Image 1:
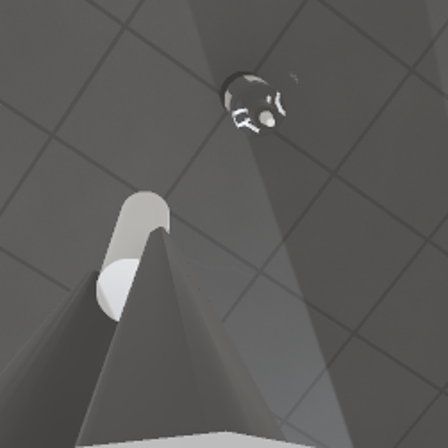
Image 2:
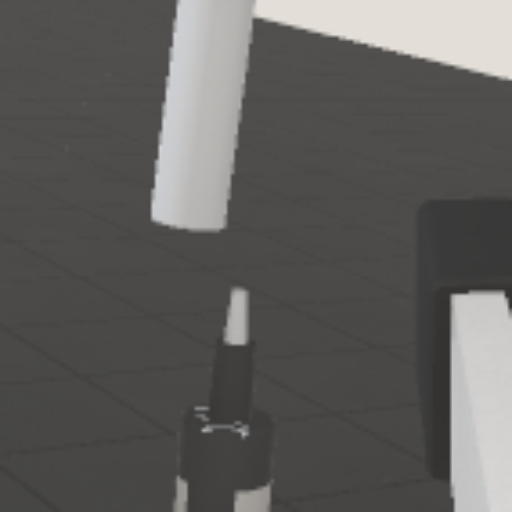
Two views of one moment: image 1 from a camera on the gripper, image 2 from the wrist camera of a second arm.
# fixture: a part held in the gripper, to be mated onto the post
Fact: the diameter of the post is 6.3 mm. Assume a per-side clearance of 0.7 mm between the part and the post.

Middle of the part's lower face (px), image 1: [145, 215]
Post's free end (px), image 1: [270, 122]
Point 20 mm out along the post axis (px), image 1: [286, 138]
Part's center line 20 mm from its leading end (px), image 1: [140, 238]
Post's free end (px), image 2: [239, 290]
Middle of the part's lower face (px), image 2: [187, 222]
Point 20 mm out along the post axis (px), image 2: [251, 143]
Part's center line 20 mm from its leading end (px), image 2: [204, 92]
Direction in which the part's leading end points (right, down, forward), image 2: [-0.15, 0.96, 0.23]
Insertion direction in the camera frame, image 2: [-0.10, 0.96, 0.27]
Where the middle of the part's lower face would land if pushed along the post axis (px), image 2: [186, 230]
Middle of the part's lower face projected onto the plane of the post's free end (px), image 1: [145, 213]
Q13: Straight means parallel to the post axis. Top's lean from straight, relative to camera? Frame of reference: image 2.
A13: 2° away from the camera.
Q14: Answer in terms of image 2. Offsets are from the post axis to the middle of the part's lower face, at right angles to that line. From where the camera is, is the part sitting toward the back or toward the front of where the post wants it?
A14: back
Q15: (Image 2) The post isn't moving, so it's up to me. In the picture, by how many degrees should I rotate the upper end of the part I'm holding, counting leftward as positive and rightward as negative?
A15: 3°
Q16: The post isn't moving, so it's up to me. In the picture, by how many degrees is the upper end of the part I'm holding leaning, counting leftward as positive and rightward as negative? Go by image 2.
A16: -3°
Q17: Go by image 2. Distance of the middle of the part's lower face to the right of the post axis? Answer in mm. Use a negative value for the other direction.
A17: -8
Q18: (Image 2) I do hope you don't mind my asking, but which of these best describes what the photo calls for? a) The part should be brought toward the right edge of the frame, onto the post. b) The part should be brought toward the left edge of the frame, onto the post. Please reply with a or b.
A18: a
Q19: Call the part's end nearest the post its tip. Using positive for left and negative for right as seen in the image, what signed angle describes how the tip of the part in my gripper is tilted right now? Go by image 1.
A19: -3°
